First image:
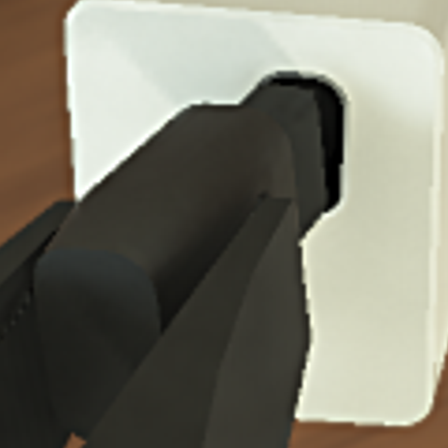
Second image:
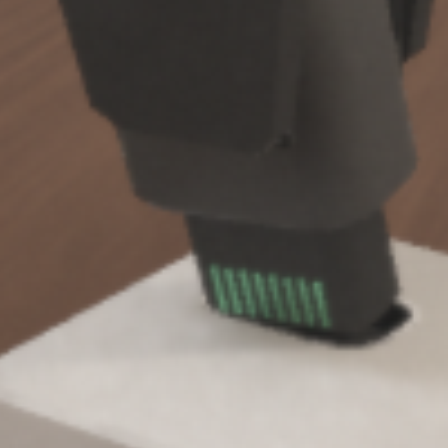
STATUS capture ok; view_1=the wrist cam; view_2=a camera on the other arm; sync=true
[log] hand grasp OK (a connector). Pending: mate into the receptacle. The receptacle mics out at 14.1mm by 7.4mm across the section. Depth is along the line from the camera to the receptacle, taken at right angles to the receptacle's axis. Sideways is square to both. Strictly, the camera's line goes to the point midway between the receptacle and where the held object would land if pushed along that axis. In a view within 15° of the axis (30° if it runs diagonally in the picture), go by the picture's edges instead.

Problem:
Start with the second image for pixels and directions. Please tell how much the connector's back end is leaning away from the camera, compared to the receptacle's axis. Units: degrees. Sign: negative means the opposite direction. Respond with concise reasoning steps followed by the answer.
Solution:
If it were straight, the connector would be seen about 64° from end-on
It's seen about 59° from end-on
Its back end leans 64 - 59 = 5° towards the camera, so its tip points away from the camera
Answer: -5

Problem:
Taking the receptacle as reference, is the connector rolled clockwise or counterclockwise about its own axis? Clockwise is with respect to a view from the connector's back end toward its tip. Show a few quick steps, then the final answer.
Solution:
Across its tip, its midline runs from (220, 284) to (389, 311)
Matched to the receptacle, that would run from (226, 279) to (383, 317)
So it's rolled about 6° counterclockwise
Answer: counterclockwise
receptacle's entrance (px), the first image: (300, 146)
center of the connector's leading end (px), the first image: (288, 152)
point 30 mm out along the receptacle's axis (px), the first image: (185, 376)
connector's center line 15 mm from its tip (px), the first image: (203, 243)
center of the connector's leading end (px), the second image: (303, 297)
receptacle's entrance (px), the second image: (310, 306)
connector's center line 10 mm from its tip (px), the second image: (272, 167)
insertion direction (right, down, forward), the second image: [0.02, 0.89, 0.45]
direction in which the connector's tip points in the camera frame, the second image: [0.15, 0.82, 0.54]
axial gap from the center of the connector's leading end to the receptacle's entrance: 1.0 mm
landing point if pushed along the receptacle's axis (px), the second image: (303, 311)
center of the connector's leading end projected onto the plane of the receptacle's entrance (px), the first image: (291, 146)
